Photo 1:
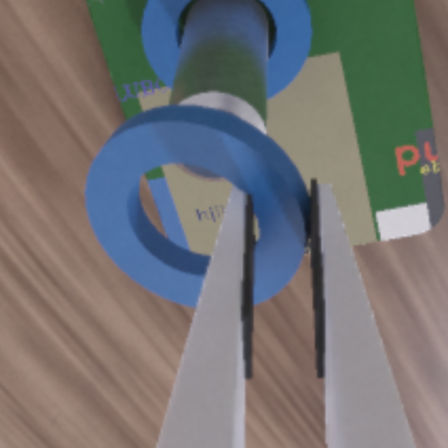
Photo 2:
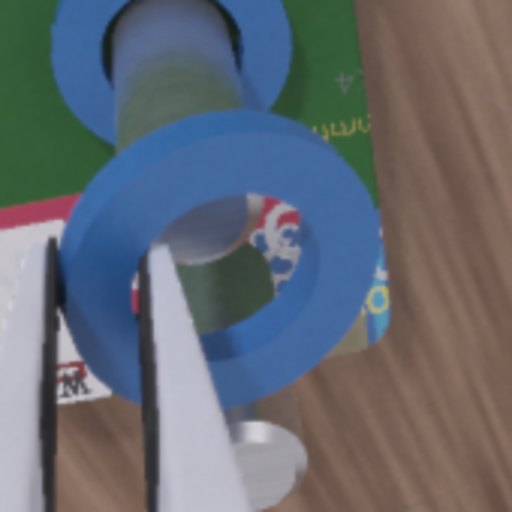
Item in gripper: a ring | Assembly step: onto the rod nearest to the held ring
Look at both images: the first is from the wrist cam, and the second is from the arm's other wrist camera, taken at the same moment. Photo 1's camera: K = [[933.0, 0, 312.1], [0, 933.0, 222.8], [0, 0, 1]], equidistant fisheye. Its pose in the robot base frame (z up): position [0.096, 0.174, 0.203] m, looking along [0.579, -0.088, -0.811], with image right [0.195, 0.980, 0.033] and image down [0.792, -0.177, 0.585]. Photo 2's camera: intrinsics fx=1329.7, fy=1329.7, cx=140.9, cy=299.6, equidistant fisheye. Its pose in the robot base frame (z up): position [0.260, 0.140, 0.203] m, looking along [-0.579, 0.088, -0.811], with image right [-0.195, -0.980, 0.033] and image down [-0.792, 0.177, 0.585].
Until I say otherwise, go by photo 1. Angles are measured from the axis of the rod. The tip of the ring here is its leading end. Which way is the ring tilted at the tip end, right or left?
Right
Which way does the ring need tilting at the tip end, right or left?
Left
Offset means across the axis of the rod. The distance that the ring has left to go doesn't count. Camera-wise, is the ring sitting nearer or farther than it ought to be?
farther
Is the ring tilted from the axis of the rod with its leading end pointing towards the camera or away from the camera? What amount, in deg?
towards, 3°
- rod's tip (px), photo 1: (213, 144)
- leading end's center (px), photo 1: (202, 202)
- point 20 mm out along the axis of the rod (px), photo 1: (206, 211)
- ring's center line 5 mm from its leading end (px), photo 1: (192, 220)
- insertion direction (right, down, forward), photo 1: [-0.03, -0.58, 0.81]
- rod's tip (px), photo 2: (192, 212)
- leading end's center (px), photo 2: (212, 255)
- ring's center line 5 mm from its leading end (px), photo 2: (226, 278)
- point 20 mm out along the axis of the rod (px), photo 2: (203, 309)
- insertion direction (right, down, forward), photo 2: [-0.03, -0.58, 0.81]
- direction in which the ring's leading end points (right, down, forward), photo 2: [-0.27, -0.55, 0.79]
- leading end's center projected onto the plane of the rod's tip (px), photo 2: (203, 192)
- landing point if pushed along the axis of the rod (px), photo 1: (207, 158)
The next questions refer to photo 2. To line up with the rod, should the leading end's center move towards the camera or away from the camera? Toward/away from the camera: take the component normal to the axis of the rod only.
away
